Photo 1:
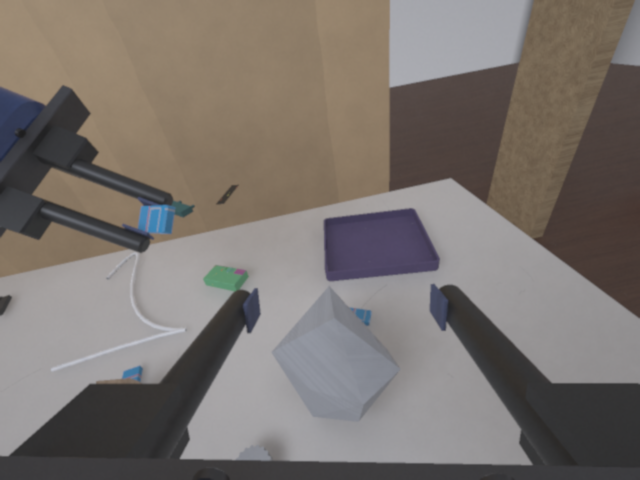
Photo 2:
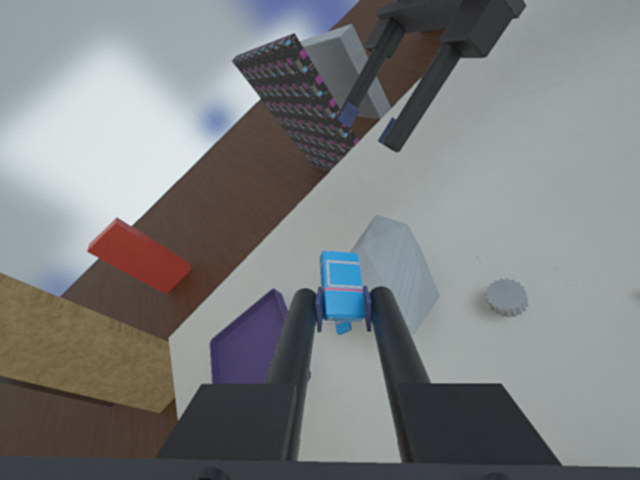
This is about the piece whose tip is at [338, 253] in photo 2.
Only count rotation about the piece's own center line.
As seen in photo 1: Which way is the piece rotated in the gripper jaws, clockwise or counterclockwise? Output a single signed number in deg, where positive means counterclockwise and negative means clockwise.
18
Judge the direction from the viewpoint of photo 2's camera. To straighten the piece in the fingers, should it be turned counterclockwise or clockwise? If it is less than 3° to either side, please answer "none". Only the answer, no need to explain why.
Counterclockwise
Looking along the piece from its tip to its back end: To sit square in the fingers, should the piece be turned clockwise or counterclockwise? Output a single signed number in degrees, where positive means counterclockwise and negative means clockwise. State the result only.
-18
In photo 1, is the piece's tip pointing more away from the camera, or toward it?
Toward
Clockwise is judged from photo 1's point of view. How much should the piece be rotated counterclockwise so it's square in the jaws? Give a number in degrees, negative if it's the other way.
-18
